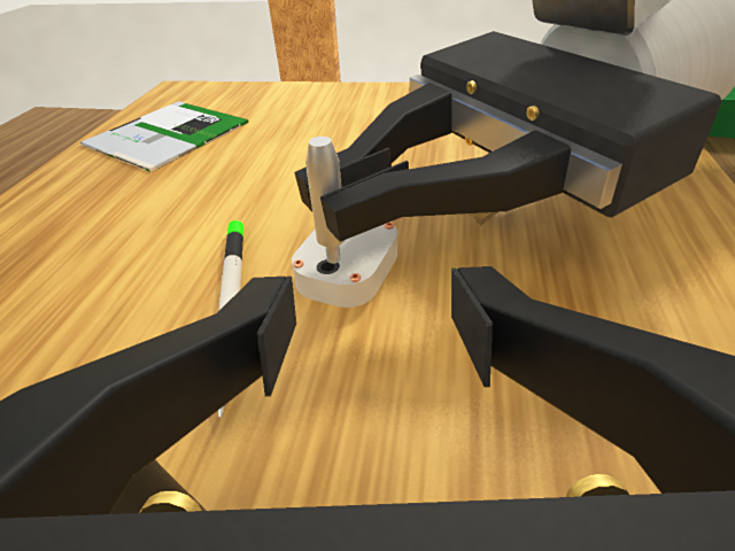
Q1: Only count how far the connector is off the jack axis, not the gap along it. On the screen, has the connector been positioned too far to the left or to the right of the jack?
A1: It has been positioned too far to the right.
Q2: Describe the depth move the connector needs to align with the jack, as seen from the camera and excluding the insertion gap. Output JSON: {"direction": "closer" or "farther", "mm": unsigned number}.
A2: {"direction": "farther", "mm": 1.3}
